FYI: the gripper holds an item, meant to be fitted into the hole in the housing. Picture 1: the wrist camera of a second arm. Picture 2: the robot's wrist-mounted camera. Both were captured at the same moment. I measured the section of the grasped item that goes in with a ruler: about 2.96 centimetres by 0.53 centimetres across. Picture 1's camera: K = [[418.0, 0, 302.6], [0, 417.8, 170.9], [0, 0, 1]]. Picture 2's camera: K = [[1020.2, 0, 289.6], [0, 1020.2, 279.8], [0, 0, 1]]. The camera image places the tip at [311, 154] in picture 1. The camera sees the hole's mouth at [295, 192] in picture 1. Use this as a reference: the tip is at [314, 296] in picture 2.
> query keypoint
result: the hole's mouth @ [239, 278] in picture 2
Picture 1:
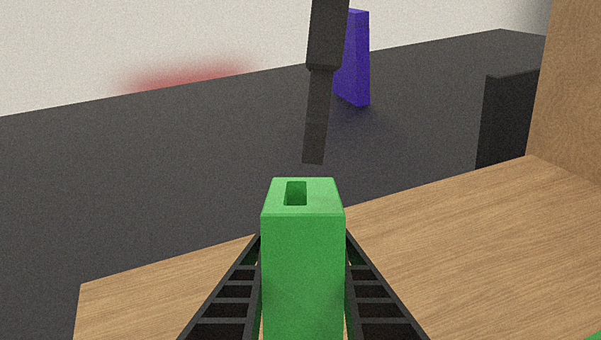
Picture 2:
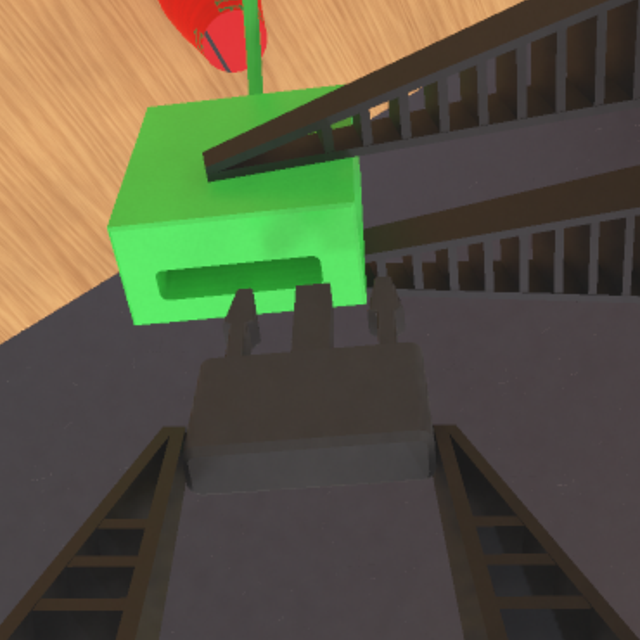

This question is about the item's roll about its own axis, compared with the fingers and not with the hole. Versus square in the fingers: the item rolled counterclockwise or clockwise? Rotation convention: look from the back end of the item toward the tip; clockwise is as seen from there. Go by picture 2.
Counterclockwise

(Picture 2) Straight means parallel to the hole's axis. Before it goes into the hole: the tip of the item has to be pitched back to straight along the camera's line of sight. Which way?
Toward the lens

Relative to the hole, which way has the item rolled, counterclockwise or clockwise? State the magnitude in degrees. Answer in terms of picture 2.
Clockwise, 1°

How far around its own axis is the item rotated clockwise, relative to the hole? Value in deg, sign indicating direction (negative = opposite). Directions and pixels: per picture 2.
1

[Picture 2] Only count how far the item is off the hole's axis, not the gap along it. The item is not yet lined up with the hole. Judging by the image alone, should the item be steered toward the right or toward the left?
Toward the left

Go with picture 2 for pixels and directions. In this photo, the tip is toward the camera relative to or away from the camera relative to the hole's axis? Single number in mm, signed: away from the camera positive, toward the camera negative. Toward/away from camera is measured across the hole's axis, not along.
-7.6

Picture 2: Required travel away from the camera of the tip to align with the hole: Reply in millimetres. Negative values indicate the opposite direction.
7.6
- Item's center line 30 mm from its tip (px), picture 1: [324, 41]
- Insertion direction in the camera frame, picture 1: [0.00, 0.98, 0.20]
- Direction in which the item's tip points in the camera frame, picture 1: [-0.11, 0.97, 0.21]
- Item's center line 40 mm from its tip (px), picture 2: [309, 440]
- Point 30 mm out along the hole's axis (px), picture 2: [225, 383]
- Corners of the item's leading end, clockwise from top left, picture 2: [235, 289], [391, 275], [393, 302], [240, 316]
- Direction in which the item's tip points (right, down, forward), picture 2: [0.04, -0.48, 0.88]
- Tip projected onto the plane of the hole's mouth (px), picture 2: [315, 250]
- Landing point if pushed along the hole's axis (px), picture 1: [311, 205]

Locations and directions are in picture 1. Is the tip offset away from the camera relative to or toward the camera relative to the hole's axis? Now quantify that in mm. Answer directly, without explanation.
Toward, 15.0 mm
